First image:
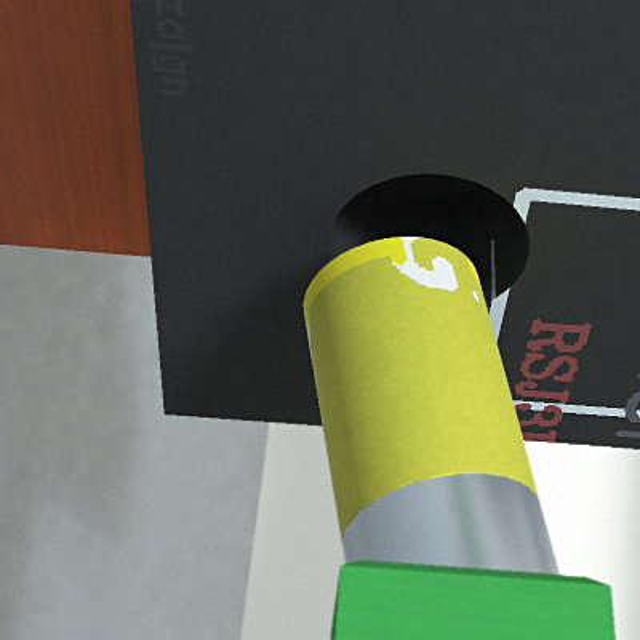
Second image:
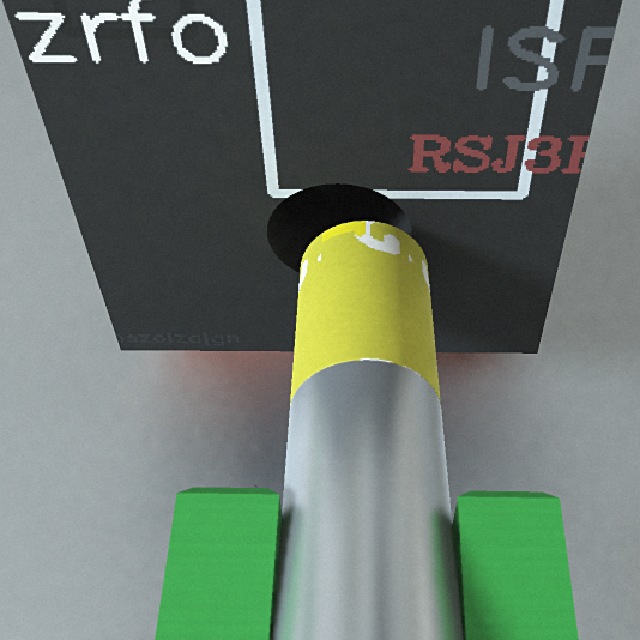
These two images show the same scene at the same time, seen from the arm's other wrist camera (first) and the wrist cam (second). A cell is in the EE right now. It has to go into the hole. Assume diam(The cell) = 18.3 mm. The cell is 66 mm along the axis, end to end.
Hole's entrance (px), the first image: (429, 248)
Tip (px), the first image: (391, 295)
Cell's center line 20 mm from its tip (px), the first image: (426, 456)
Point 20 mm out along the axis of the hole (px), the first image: (426, 403)
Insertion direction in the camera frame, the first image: [0.00, -0.77, 0.64]
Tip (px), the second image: (364, 271)
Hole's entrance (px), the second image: (339, 235)
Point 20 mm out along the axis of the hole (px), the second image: (335, 349)
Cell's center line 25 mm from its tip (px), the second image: (365, 396)
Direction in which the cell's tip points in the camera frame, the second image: [-0.01, -0.63, 0.78]
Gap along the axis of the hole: 3.7 mm
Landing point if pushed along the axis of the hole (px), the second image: (364, 252)
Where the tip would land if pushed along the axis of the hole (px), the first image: (392, 269)
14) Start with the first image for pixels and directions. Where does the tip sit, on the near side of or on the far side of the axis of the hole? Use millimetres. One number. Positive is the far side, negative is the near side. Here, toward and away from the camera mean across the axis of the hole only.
+3.3
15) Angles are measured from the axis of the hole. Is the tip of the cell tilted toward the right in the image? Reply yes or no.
no
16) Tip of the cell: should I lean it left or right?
Right.
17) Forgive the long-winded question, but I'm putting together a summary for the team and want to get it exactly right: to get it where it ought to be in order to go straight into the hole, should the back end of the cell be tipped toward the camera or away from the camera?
Toward
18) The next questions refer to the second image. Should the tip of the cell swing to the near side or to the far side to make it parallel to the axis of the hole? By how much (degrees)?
11.5° to the near side
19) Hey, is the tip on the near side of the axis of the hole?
No
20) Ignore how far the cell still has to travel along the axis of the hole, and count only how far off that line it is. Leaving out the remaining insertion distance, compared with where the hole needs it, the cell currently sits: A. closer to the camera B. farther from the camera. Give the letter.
B
